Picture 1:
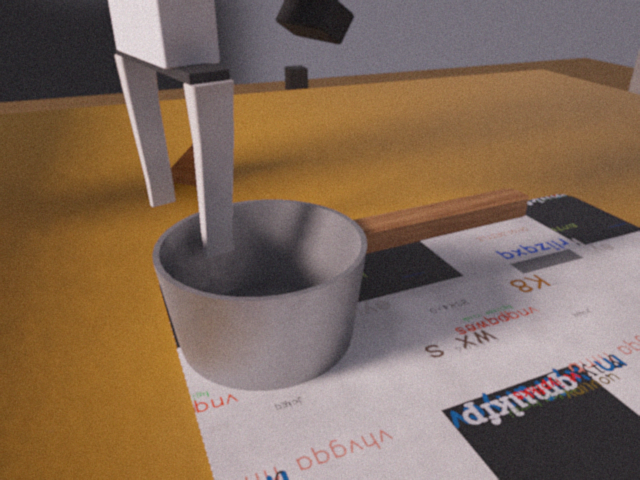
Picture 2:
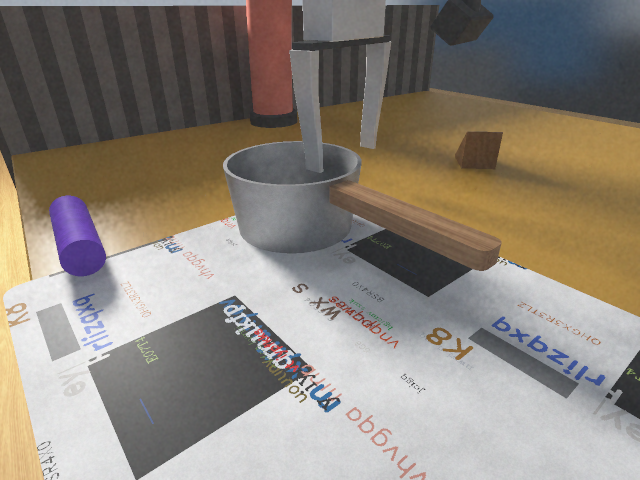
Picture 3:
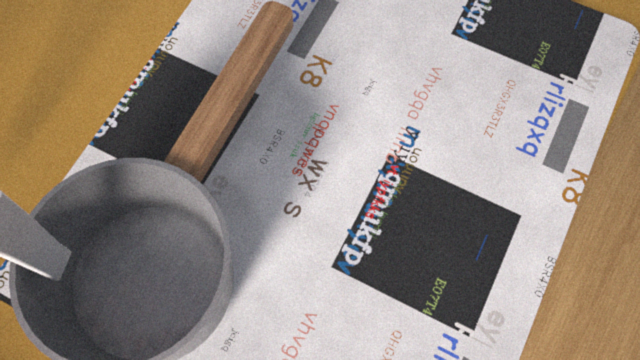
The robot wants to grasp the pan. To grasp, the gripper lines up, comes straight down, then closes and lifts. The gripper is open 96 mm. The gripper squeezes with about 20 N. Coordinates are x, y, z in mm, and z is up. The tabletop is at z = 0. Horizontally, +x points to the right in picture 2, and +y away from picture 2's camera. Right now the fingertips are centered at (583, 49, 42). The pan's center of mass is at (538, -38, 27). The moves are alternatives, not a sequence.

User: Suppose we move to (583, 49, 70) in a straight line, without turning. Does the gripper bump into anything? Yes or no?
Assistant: No

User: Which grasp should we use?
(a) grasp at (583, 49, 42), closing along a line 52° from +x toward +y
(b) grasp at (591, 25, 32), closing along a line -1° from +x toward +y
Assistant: (a)

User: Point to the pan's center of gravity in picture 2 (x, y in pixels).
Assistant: (300, 202)
